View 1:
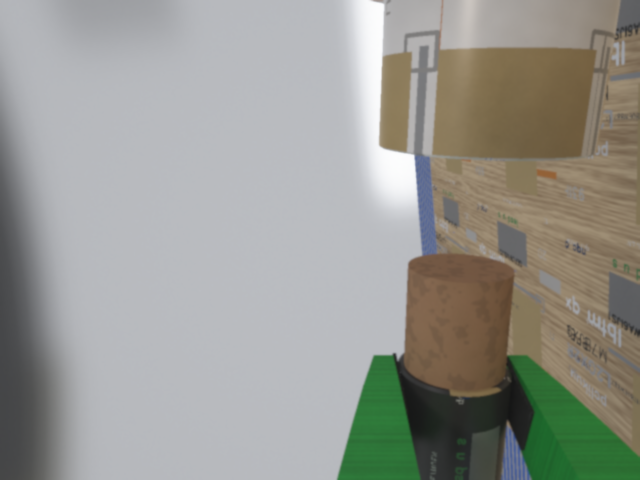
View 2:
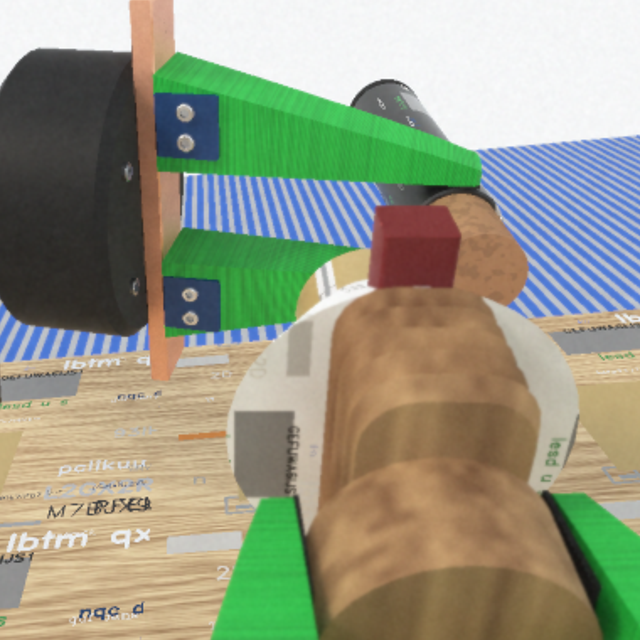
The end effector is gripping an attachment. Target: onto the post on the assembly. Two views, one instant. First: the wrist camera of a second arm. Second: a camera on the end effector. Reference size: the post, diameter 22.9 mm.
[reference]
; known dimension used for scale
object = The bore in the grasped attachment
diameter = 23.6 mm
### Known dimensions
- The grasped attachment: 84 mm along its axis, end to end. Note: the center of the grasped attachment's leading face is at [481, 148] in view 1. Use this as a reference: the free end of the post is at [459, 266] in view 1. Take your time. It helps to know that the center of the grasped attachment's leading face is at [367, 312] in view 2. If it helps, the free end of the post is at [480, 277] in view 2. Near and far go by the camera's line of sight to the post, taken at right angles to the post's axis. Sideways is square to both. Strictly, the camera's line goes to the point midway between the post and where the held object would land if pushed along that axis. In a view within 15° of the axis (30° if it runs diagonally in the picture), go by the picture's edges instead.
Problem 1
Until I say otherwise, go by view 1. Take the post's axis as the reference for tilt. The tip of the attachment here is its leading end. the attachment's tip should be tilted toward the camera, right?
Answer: yes
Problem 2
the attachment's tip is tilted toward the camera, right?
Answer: no
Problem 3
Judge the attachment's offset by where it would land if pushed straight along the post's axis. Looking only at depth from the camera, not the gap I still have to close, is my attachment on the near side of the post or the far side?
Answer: It's on the near side.
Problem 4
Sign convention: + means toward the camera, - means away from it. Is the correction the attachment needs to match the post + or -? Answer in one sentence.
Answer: The correction is -.
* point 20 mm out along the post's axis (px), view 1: [465, 177]
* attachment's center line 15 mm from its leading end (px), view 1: [491, 38]
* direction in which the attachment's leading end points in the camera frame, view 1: [-0.01, 0.96, 0.27]
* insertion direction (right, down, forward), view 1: [0.00, 0.97, 0.23]
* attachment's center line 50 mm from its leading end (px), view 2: [408, 475]
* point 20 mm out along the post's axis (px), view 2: [506, 320]
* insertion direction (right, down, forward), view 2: [-0.01, -0.54, 0.84]
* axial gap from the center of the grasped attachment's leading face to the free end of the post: 27.8 mm
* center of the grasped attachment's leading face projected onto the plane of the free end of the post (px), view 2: [347, 251]
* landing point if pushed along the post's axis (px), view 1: [468, 325]
